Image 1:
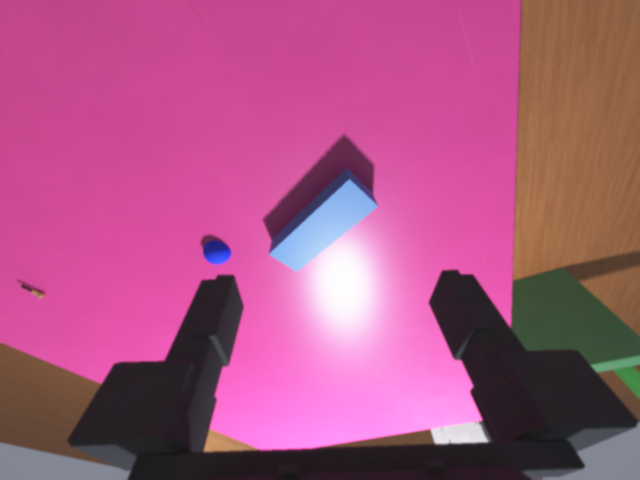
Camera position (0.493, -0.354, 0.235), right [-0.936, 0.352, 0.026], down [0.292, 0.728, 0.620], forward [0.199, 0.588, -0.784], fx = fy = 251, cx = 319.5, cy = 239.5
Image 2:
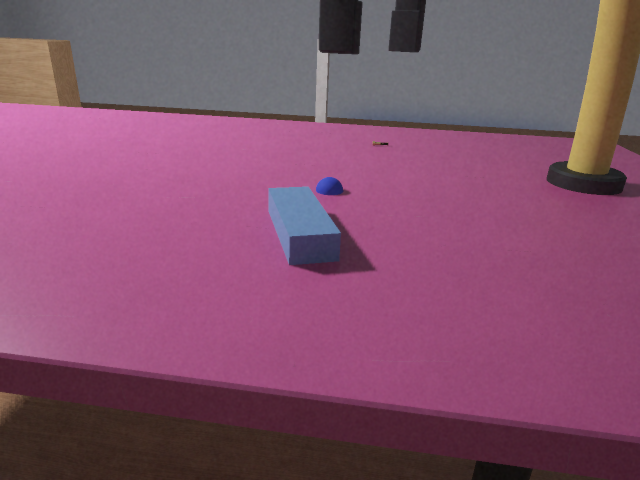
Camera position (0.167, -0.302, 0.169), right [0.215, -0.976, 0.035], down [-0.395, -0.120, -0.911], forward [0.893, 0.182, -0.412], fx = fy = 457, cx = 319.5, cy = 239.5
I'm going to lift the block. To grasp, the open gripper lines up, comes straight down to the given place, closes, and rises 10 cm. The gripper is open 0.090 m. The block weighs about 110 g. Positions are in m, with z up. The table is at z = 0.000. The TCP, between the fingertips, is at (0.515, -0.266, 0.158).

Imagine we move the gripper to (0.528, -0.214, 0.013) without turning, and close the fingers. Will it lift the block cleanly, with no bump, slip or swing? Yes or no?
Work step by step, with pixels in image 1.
Open fingertips: (287, 216) and (372, 214)
Their height above the table: 0.013 m
Way in: clear.
The fingers overlap it by 0.012 m from their tips.
Width at the pads: 0.067 m
Once gripped, the pads press on it about 10° from head-on.
Weight: about 110 g
Center of mass: (319, 225), 0.017 m horizontally from the middle of where it's gripped
The pads can hold that.
Answer: Yes
